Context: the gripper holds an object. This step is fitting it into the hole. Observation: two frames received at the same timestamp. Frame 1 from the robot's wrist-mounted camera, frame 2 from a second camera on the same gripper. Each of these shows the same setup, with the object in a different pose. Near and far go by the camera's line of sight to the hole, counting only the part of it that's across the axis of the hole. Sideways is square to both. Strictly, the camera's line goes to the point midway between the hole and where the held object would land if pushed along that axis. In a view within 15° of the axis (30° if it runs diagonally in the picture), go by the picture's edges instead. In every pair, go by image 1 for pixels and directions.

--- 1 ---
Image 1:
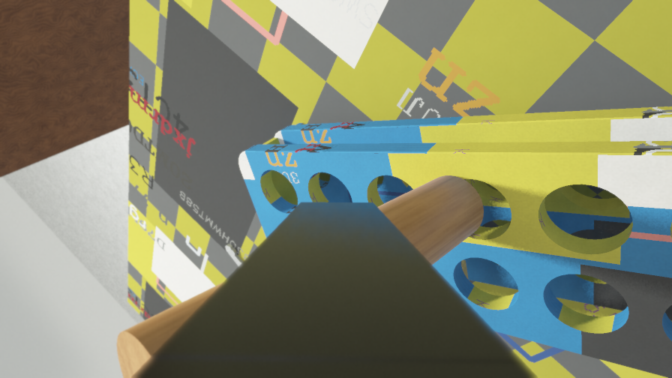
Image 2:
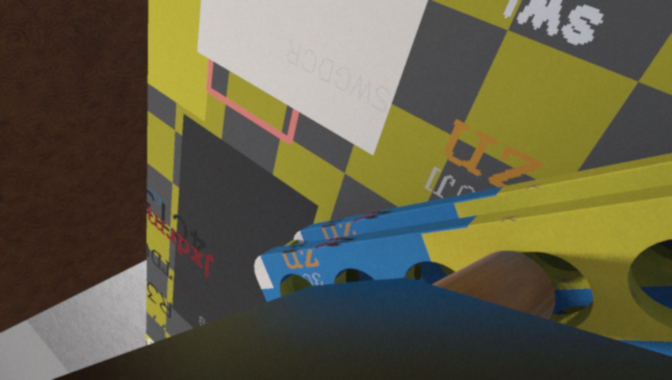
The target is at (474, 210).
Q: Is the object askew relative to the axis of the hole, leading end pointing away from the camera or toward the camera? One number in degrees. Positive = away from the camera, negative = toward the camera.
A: 8.4
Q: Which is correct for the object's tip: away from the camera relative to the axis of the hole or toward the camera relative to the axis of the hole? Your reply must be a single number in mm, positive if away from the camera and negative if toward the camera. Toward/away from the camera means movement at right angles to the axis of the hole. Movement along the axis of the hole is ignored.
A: 2
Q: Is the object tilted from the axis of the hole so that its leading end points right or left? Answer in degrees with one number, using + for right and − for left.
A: 10.4
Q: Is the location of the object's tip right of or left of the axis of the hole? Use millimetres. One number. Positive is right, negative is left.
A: -6

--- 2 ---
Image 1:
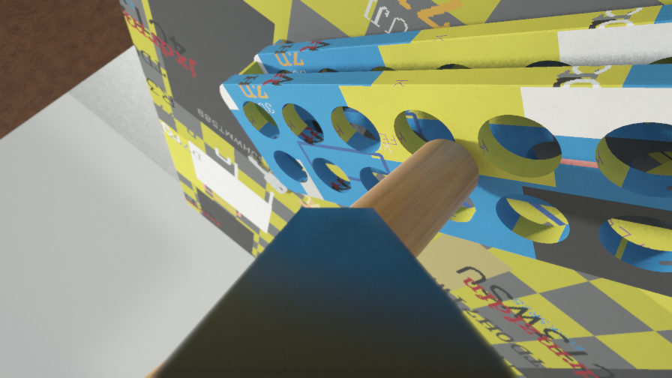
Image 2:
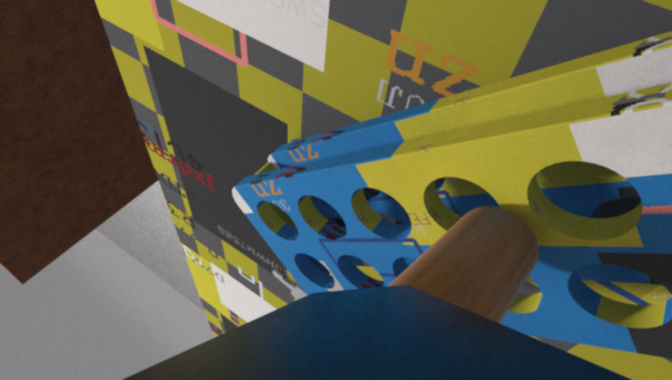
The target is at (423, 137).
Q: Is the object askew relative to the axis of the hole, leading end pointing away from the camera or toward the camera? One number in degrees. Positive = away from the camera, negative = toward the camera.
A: 17.8
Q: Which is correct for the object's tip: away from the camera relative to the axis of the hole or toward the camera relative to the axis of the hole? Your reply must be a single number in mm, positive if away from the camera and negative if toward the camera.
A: 0
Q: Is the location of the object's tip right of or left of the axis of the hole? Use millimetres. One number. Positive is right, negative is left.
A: 11

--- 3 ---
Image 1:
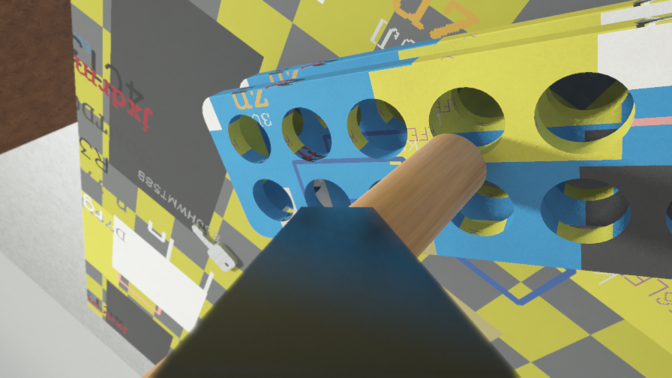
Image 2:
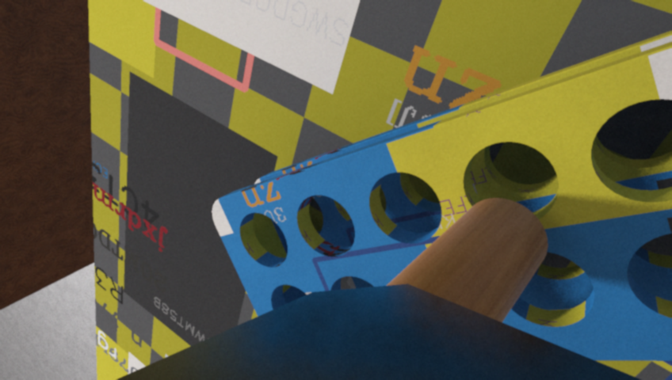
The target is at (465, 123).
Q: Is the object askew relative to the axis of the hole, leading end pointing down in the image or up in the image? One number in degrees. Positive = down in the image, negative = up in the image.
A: -2.6
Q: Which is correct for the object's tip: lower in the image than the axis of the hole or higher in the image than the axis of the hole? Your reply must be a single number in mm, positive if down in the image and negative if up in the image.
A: 12
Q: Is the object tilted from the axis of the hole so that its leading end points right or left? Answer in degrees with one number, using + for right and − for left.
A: 10.5
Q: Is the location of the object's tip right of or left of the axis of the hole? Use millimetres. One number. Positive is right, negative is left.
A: 0

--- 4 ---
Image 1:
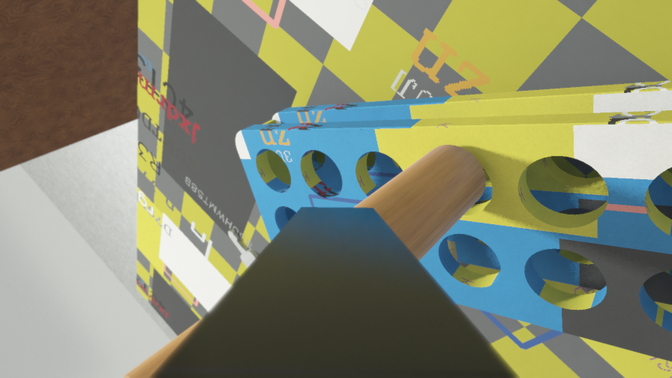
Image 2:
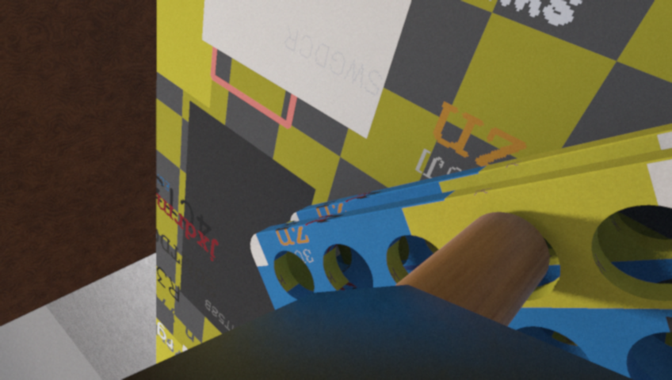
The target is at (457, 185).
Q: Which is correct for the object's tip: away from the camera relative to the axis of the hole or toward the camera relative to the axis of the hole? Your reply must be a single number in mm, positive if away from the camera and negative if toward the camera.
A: -4
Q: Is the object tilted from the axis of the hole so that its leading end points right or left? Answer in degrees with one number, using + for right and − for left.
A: 3.0
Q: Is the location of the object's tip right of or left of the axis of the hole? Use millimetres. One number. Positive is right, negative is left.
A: -3

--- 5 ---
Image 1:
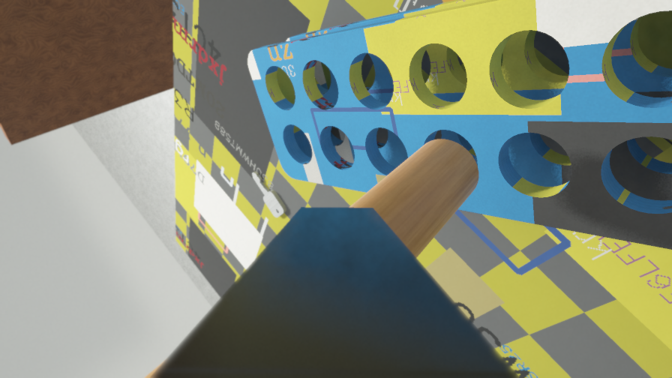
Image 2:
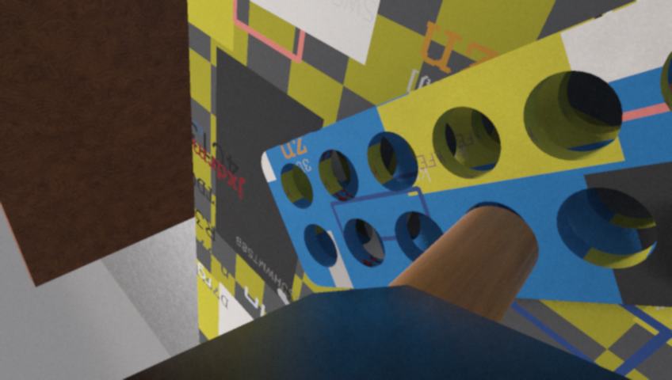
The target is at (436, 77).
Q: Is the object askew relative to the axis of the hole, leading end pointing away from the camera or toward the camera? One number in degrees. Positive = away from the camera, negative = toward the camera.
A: 6.1
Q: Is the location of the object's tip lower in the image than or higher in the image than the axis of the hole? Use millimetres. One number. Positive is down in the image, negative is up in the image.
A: 26
